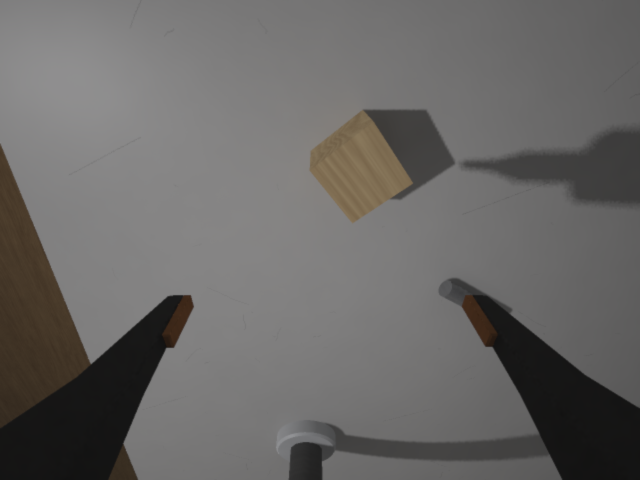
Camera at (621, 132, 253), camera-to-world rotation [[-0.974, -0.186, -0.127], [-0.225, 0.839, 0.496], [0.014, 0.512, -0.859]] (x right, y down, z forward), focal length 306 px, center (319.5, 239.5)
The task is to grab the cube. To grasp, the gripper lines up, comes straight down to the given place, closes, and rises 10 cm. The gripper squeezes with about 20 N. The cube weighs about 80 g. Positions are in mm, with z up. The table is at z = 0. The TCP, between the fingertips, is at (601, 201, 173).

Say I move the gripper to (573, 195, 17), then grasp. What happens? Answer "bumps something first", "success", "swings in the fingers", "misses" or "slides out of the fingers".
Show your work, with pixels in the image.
Open fingertips: (298, 164) and (417, 165)
Their height above the table: 17 mm
Way in: clear.
The fingers overlap it by 34 mm from their tips.
Width at the pads: 68 mm
Once gripped, the pads press on it about 20° from head-on.
Weight: about 80 g
Center of mass: (357, 165), 2 mm horizontally from the middle of where it's gripped
The pads can hold that.
Answer: success
